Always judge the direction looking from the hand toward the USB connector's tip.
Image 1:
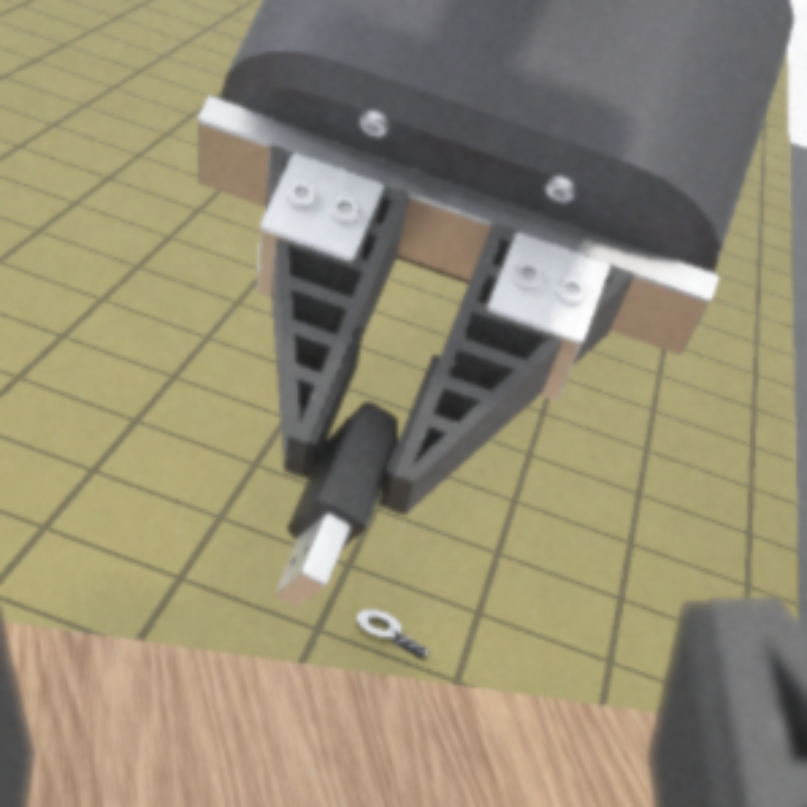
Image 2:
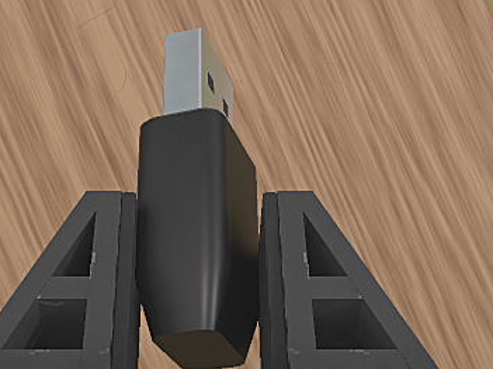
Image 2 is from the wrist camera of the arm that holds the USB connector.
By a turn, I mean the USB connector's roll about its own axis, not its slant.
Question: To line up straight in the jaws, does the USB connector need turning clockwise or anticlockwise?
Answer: Clockwise

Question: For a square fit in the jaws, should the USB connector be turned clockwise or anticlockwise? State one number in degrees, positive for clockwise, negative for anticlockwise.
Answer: 19
